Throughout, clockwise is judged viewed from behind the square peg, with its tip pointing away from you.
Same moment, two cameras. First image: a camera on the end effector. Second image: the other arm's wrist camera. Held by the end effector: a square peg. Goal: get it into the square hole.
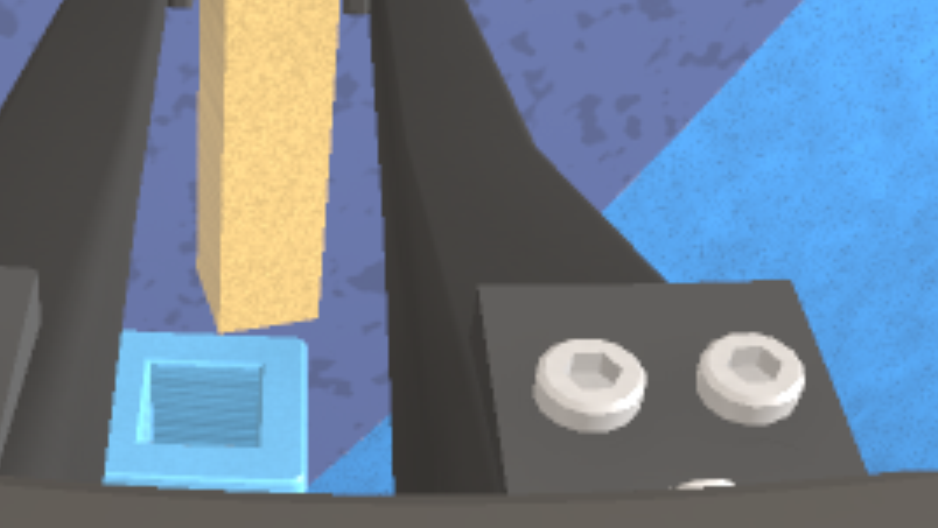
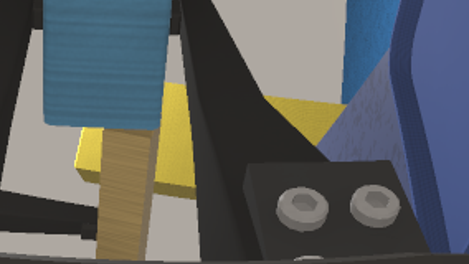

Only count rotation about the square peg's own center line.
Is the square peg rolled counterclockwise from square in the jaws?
Yes

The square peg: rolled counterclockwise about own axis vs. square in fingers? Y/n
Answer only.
Yes

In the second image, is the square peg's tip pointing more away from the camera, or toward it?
Toward
